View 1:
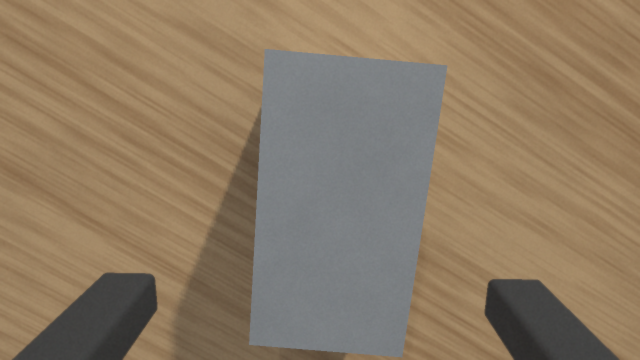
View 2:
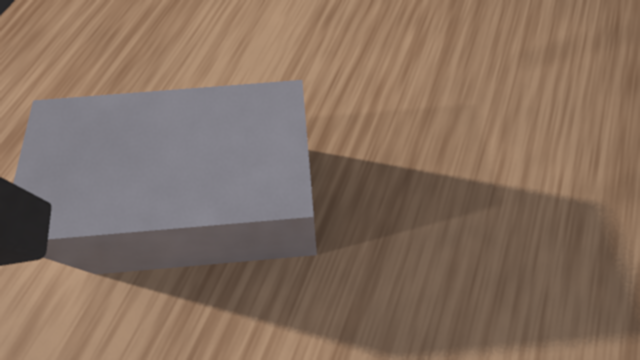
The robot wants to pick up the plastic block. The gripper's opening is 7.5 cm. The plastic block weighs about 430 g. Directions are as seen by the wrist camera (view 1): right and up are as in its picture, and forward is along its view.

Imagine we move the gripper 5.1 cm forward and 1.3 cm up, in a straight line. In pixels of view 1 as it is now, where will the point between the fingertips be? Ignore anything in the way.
[322, 217]

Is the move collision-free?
Yes

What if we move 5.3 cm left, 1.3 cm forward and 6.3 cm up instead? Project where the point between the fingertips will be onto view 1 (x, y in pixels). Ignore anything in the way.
[115, 37]

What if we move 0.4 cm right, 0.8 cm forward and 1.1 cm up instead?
[339, 240]
